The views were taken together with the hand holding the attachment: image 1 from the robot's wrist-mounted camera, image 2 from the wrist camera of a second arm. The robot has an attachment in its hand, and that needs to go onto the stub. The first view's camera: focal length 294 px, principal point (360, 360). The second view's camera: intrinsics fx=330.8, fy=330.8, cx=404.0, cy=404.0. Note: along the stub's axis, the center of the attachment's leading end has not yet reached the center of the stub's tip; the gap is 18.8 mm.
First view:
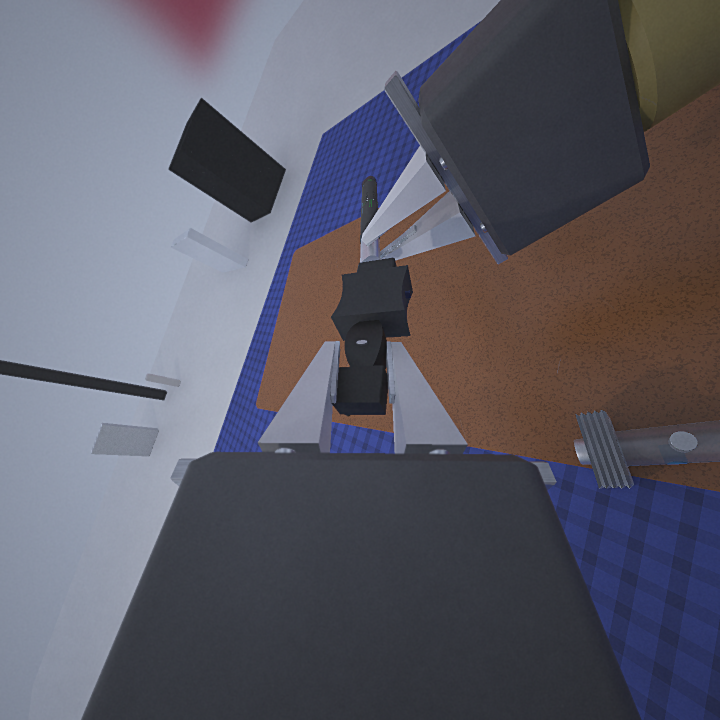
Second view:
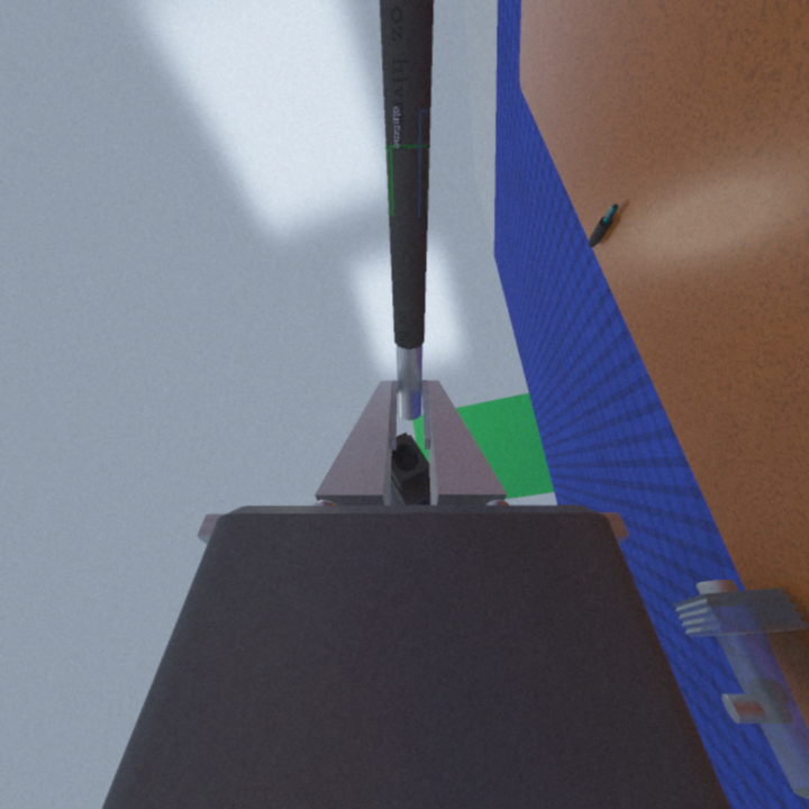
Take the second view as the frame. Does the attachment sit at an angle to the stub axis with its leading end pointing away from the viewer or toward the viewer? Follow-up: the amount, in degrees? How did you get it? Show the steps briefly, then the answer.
Leading end at (405, 457)
50 mm back along its center line: (410, 503)
If it were straight, that would be at (406, 521)
The difference has a component of 17.4 px away from the viewer
At about 1.77 px/mm, that's 17.4 / 1.77 = 9.8 mm
Its back end leans asin(9.8 / 50) = 11° that way, so its leading end points toward the viewer
Final answer: 11 degrees toward

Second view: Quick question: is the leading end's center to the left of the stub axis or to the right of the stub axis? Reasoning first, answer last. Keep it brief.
Leading end at (405, 457), stub at (409, 409)
Gap along the axis ≈ 18.8 mm
Pushed straight on, it lands at (404, 423)
Its miss has a component of 5.6 px to the left
Scale that way ≈ 2.68 px/mm
Offset = 5.6 / 2.68 = 2.1 mm
Final answer: left

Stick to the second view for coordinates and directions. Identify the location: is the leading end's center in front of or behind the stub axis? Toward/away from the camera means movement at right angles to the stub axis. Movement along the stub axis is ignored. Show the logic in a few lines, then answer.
The second view: leading end at (405, 457), stub at (409, 409)
The first view: leading end at (379, 272), stub at (370, 264)
Let g be the gap along the axis, d the offset away from the second view's camera, and s the offset to the right in the second view
s ≈ -2.1 mm
In the second view it looks 19.1 mm out along the axis: 0.74 g - 0.67 d - 0.01 s = 19.1
In the first view it looks 3.4 mm out along the axis: 0.49 g + 0.57 d + 0.66 s = 3.4
Solving: g = 18.8 mm, d = -7.7 mm
Final answer: in front

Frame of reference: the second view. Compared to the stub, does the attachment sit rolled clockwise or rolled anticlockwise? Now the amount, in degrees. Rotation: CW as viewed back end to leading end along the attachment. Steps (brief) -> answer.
Across its leading end, its midline runs from (389, 465) to (420, 449)
Matched to the stub, that would run from (387, 457) to (423, 456)
So it's rolled about 28° clockwise
Final answer: 28 degrees clockwise

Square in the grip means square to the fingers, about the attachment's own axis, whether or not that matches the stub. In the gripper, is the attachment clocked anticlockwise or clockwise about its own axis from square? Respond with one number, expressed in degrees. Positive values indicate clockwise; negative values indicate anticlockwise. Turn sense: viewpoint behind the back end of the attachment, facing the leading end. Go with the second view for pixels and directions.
-16

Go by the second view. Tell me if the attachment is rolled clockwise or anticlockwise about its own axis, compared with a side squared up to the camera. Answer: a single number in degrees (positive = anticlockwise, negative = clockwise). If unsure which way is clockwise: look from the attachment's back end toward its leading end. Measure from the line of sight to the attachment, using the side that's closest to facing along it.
-22

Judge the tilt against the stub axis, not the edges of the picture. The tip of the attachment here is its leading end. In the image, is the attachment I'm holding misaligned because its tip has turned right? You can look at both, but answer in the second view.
No

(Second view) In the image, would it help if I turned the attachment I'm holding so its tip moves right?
Yes
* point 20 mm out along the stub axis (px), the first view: (370, 285)
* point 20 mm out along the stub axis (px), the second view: (410, 444)
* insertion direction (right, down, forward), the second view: [-0.02, -0.75, -0.66]
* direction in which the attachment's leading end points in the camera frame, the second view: [-0.05, -0.61, -0.79]
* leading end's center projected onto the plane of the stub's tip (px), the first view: (378, 253)

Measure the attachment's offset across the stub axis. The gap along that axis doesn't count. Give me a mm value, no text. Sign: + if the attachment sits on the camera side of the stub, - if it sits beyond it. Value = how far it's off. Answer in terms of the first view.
6.4
